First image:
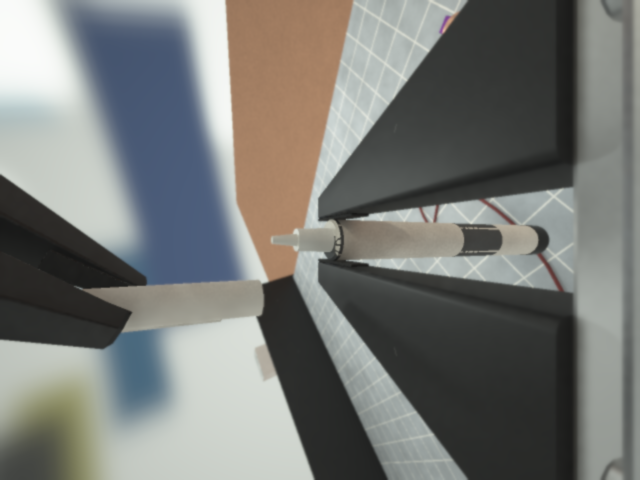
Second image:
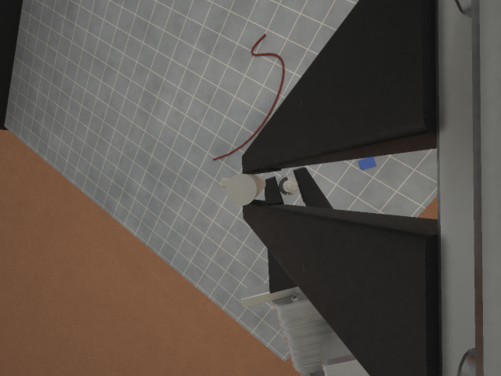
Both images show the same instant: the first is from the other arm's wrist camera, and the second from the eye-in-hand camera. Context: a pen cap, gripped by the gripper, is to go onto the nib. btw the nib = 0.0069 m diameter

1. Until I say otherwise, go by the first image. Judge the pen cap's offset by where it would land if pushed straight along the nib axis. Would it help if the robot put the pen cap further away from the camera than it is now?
No
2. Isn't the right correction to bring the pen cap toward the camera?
Yes
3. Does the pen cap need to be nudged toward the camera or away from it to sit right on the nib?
Toward it
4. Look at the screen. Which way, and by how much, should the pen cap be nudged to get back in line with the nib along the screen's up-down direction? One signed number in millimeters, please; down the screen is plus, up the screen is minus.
-15.6 mm
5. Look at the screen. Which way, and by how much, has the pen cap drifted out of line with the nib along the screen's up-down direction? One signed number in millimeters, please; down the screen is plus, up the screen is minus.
+15.6 mm
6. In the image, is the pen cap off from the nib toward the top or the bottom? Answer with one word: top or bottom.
bottom
